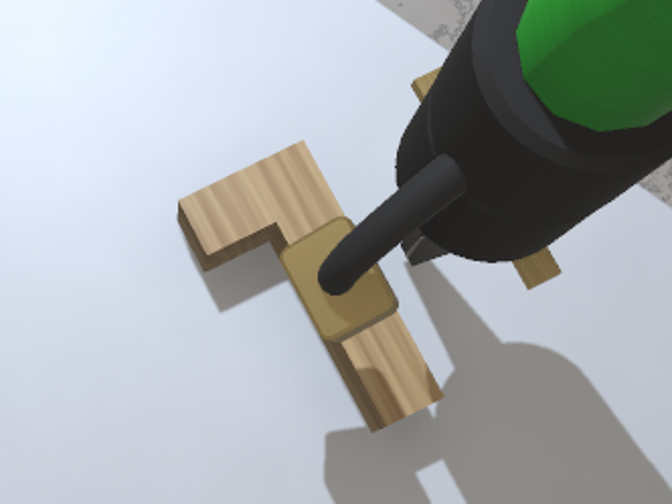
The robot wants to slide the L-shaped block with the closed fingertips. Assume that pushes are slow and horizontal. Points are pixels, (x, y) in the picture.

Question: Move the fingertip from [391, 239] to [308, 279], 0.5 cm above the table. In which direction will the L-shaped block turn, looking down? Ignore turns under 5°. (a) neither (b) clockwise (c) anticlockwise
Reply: a
